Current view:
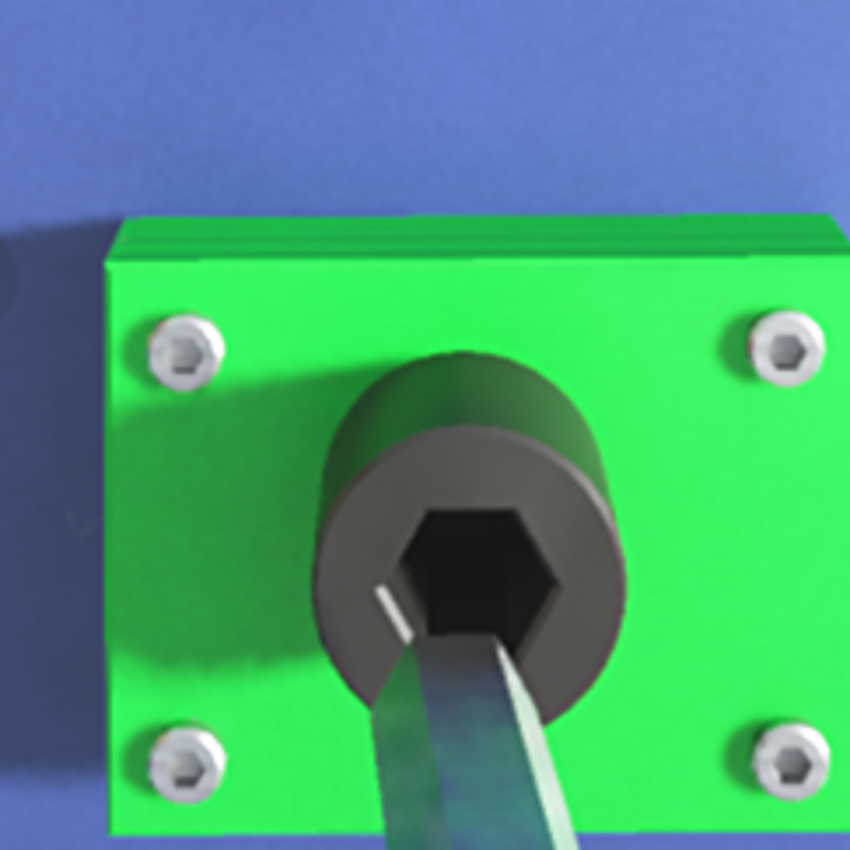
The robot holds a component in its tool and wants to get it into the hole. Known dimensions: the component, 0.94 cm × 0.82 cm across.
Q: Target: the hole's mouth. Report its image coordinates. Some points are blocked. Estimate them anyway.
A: (469, 589)
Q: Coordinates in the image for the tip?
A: (451, 707)
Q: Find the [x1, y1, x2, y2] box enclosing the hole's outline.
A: [389, 513, 549, 664]
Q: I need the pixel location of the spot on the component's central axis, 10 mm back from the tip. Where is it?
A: (472, 802)
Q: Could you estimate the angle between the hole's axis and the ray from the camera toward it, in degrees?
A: 27
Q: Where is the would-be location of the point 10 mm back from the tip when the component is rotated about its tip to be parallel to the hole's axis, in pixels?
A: (454, 818)
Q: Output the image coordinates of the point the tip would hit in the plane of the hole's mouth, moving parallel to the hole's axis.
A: (448, 642)
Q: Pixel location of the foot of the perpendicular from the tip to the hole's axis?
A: (472, 650)
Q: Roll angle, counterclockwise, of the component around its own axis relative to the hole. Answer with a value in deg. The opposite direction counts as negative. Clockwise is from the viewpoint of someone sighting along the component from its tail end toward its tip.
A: -1
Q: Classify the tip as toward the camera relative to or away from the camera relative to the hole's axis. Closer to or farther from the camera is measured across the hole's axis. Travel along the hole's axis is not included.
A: away
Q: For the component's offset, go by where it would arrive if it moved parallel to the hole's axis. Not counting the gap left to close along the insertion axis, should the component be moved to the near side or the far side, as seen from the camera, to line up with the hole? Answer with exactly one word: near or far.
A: near
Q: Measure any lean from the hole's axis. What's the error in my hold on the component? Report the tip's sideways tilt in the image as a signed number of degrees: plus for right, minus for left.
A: -5°
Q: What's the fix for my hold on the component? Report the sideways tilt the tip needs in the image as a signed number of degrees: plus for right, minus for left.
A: 5°
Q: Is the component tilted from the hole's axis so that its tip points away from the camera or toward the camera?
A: away
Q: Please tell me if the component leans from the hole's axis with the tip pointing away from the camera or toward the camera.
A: away
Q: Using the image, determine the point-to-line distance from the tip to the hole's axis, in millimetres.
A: 3.4
